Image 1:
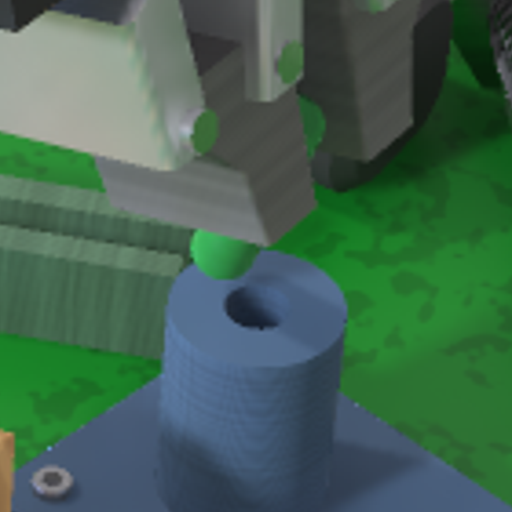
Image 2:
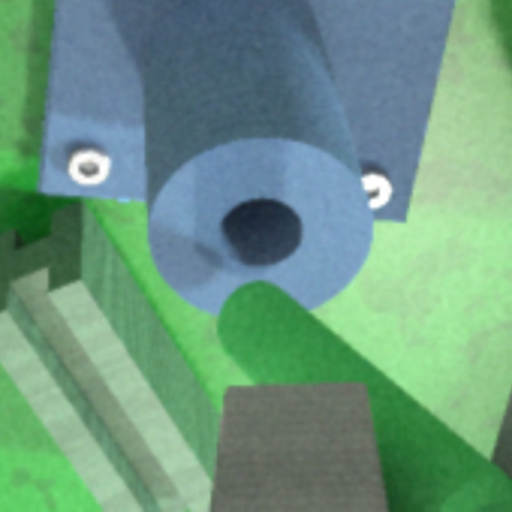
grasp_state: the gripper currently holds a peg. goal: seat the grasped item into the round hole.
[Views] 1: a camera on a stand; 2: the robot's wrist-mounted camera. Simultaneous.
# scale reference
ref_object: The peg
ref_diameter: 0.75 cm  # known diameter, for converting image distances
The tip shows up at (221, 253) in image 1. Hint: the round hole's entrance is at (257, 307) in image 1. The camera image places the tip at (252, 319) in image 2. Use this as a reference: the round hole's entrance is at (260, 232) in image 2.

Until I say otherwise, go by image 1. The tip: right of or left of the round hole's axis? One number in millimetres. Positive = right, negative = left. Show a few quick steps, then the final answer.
Tip at (221, 253), round hole at (257, 307)
Gap along the axis ≈ 3.9 mm
Pushed straight in, it lands at (219, 279)
Its miss has a component of 40.9 px left
Scale that way ≈ 8.78 px/mm
Offset = 40.9 / 8.78 = 4.7 mm
Answer: -4.7

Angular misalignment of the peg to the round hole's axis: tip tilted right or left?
Left

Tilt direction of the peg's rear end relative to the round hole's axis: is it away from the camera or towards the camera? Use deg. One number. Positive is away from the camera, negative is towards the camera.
-27

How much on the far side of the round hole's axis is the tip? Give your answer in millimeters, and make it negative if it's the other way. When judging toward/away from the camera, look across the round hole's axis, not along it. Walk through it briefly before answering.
Image 1: tip at (221, 253), round hole at (257, 307)
Image 2: tip at (252, 319), round hole at (260, 232)
Let g be the gap along the axis, d the offset away from image 1's camera, and s the offset to the right in image 1
s ≈ -4.7 mm
In image 1 it looks 5.7 mm out along the axis: 0.75 g + 0.66 d = 5.7
In image 2 it looks -2.0 mm across the axis (right is positive): -0.91 d - 0.41 s = -2.0
Solving: g = 3.8 mm, d = 4.3 mm
Answer: 4.3
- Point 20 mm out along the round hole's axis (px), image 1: (270, 171)
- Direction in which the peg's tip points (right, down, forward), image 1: [-0.21, 0.47, 0.86]
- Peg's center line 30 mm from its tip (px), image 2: (423, 481)
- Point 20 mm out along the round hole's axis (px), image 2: (289, 414)
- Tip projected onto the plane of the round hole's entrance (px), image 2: (247, 287)
